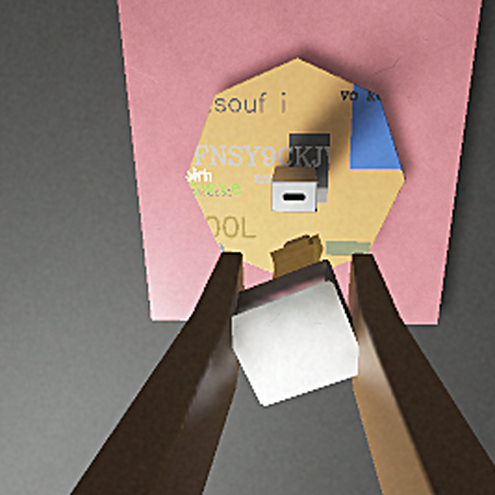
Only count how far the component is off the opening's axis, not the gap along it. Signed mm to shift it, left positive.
1.3 mm
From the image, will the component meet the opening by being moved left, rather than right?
Yes
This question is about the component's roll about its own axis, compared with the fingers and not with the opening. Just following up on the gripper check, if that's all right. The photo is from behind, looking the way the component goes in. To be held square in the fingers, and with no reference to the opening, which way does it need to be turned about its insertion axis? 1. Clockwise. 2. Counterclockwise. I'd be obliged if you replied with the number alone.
1
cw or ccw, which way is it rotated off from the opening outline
ccw
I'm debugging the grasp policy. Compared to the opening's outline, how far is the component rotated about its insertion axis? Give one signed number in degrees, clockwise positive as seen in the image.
-23°
